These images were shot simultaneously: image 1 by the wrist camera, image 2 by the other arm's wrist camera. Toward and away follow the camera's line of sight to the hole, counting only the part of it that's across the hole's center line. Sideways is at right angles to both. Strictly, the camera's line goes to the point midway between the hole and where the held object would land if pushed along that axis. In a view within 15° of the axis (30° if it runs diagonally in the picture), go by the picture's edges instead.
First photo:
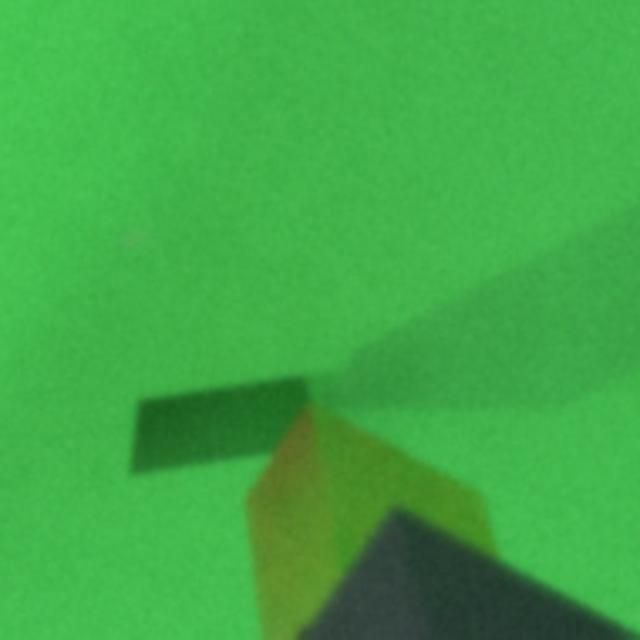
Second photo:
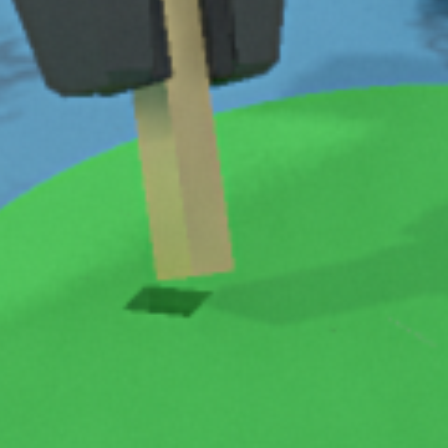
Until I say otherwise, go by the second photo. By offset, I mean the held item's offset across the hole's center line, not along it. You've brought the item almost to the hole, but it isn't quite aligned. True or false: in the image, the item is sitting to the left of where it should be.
False
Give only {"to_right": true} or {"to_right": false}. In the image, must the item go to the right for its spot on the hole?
{"to_right": false}
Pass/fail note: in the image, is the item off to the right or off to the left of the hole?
Off to the right
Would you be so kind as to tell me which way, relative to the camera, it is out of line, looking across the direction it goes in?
Toward the camera
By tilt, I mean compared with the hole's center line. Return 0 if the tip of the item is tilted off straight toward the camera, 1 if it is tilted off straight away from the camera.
0
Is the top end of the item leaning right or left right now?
Right
